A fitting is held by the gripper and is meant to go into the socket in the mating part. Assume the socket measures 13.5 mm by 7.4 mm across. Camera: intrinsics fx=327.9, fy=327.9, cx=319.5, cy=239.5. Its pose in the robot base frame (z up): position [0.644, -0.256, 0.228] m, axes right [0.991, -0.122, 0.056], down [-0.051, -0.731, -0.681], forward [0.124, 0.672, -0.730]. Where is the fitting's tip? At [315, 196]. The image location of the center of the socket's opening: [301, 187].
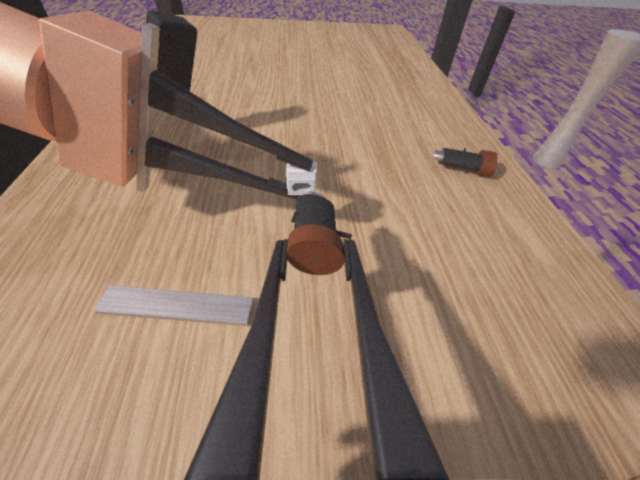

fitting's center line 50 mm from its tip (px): [315, 245]
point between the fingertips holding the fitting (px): [315, 243]
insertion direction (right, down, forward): [-0.01, -0.64, 0.77]
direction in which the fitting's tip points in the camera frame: [-0.01, -0.64, 0.77]
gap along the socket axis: 0.0123 m
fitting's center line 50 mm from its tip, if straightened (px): [315, 245]
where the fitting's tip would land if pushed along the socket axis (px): [315, 187]

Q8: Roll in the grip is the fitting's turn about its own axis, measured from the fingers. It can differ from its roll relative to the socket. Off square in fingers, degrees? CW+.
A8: +19°

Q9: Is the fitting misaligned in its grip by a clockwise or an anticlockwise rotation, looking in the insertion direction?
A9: Clockwise

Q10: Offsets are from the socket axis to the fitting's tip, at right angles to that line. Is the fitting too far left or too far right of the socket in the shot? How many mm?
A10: Right, 9.7 mm

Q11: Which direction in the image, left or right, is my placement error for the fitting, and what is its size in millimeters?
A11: Right, 9.7 mm

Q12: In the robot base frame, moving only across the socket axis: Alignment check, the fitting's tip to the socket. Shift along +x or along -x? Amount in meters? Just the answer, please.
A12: -x, 0.0096 m

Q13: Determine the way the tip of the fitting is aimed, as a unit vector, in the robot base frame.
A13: [0.12, 0.99, -0.13]

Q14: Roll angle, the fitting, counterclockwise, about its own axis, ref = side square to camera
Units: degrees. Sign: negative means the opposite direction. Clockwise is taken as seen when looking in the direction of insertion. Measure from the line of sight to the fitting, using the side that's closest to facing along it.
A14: -19

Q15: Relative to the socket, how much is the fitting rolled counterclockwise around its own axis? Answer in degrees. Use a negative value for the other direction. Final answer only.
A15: -19

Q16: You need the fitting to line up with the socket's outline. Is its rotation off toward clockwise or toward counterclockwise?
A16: It's off toward clockwise.

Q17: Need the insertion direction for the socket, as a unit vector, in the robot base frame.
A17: [0.12, 0.99, -0.13]

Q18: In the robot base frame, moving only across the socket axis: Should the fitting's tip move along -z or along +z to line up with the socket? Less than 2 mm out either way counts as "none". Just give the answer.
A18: none

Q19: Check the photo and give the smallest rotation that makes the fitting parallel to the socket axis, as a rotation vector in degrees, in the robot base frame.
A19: [0, 0, 0]

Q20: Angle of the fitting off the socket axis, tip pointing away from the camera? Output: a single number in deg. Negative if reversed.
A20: 0
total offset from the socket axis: 0.0097 m
